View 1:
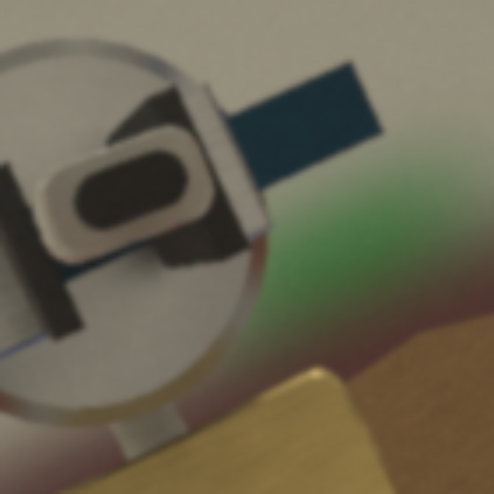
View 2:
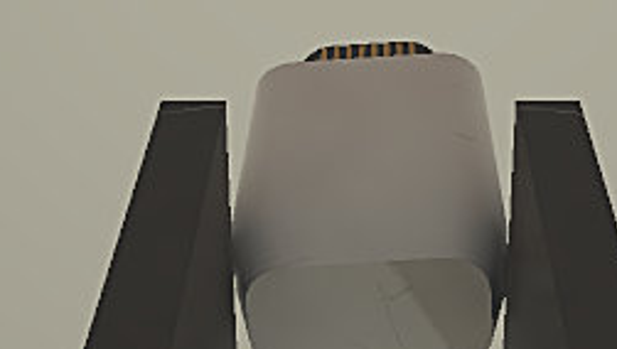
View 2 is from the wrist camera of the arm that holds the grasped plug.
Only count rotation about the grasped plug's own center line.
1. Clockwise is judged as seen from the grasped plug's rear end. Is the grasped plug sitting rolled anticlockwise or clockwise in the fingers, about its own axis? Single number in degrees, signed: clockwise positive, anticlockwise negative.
-4

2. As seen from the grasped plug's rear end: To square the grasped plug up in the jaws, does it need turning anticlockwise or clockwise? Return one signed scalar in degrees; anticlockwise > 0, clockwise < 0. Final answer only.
-4

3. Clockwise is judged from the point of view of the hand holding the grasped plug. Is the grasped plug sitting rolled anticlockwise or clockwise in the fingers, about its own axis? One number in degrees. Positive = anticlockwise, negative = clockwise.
4

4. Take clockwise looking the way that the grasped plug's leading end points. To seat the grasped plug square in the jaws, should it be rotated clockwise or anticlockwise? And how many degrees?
4° clockwise

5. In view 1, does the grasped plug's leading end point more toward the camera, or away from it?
toward
